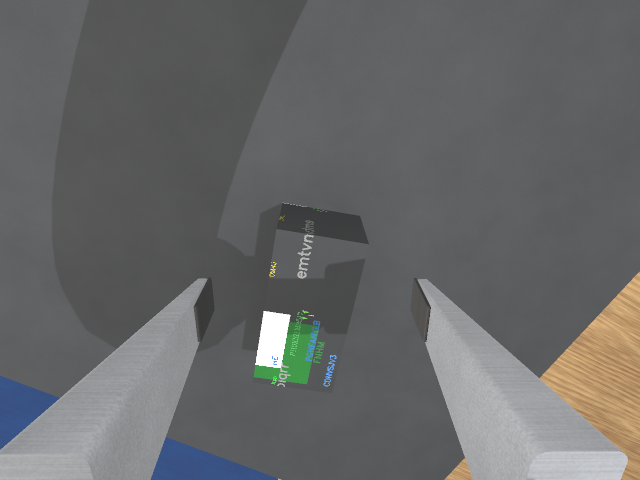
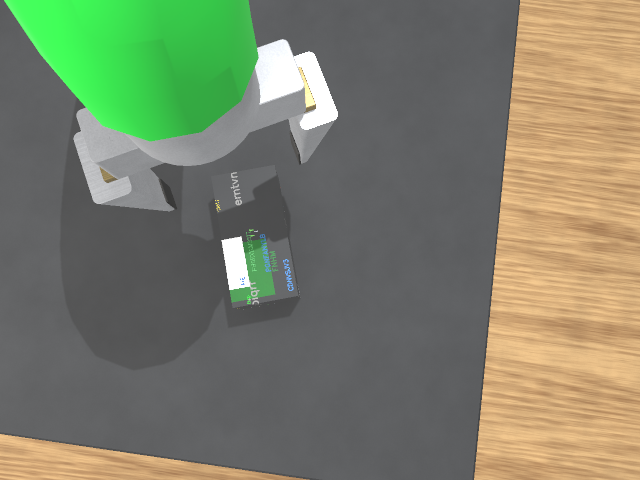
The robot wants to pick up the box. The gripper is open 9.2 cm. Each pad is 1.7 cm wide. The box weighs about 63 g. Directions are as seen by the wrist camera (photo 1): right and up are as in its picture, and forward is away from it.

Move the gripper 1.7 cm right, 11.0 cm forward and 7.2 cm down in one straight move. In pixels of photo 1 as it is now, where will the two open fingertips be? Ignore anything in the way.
(276, 372) and (402, 372)

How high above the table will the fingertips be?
1.1 cm

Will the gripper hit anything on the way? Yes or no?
Yes
